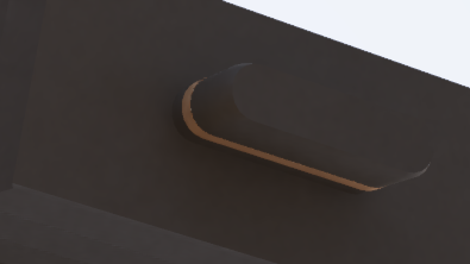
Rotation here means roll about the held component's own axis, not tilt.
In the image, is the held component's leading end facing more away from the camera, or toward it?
Toward

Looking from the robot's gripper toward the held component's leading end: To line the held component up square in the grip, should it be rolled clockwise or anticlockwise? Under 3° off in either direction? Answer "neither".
Anticlockwise

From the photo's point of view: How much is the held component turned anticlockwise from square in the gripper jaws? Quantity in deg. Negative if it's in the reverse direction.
31

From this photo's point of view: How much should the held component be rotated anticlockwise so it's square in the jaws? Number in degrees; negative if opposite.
-31

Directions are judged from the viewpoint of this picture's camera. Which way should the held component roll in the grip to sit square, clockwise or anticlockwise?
Clockwise
